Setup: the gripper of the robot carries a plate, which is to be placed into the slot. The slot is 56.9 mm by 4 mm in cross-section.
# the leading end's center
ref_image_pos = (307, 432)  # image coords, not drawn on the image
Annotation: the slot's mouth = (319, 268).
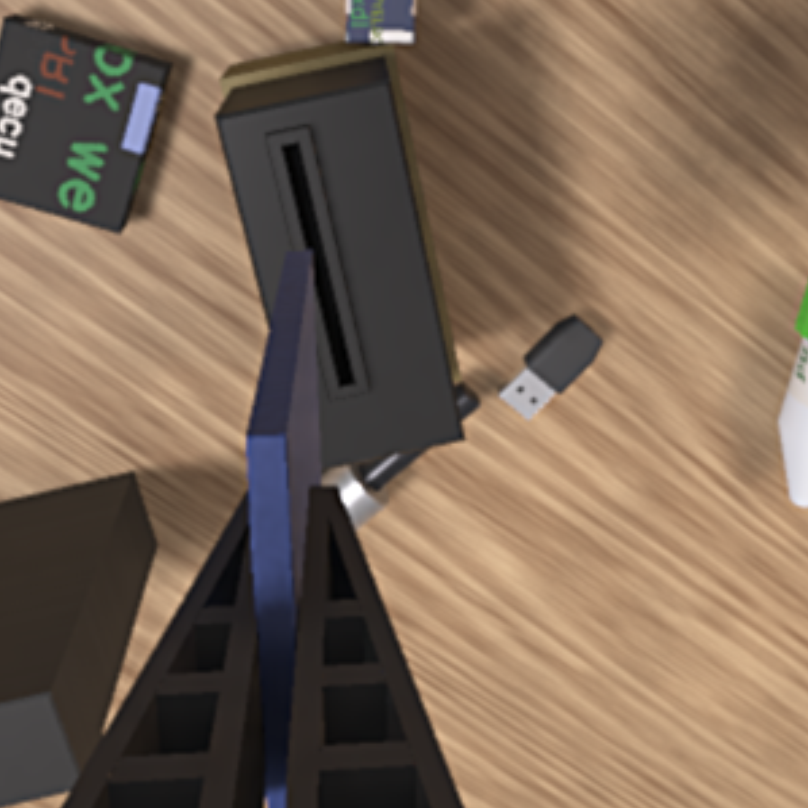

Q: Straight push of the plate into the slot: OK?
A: No. Turn the plate 10° counterclockwise, as seen from its rear end. Then guide it straight in.

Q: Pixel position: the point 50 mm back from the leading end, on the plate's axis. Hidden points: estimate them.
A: (285, 659)

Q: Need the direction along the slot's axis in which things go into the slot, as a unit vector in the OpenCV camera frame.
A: [-0.05, -0.25, 0.97]

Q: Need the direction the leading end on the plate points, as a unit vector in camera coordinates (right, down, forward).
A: [-0.05, -0.22, 0.98]

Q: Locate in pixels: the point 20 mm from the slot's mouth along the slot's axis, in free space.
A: (317, 302)

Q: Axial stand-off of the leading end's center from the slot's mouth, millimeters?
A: 73 mm

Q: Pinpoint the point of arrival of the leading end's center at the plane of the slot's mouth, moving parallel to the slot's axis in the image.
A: (319, 268)
